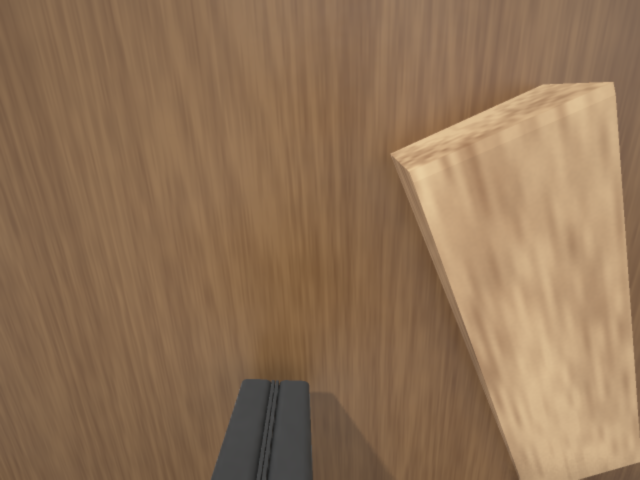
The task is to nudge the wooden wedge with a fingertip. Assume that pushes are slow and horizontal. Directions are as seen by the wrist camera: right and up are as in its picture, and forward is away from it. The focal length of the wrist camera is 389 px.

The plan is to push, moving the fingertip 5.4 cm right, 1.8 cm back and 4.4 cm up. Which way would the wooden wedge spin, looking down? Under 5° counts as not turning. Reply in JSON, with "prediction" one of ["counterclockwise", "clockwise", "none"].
{"prediction": "clockwise"}
